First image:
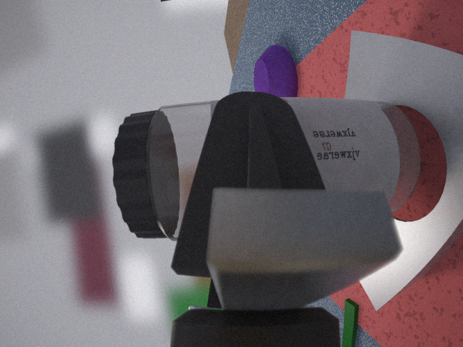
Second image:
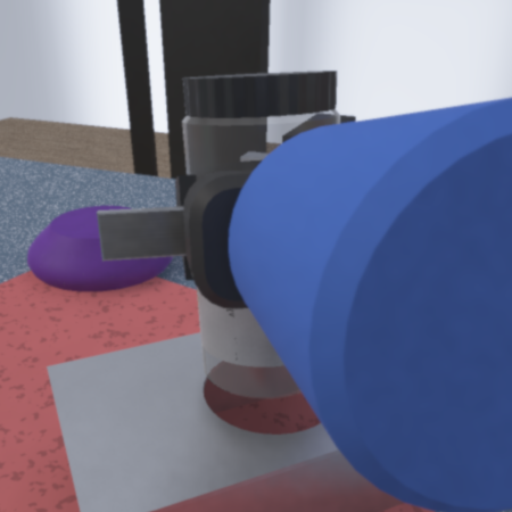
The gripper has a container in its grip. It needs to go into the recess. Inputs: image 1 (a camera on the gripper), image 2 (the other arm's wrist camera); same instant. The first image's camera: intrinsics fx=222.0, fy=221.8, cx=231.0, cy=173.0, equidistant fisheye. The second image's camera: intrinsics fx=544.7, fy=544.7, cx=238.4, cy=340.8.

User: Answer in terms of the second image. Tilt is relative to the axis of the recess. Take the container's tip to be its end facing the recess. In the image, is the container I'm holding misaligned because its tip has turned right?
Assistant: Yes
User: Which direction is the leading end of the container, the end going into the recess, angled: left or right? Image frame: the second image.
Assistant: right
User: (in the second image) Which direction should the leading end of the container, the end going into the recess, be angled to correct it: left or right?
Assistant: left
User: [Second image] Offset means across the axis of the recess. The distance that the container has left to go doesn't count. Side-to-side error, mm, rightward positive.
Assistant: -2.3 mm
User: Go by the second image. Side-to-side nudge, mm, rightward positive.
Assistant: 2.3 mm
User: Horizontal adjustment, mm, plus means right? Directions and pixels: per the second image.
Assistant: 2.3 mm
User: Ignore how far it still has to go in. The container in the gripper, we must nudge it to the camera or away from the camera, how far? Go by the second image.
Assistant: To the camera, 6.9 mm.
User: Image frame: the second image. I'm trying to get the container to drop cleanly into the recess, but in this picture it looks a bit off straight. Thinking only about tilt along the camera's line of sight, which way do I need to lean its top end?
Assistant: Toward the camera
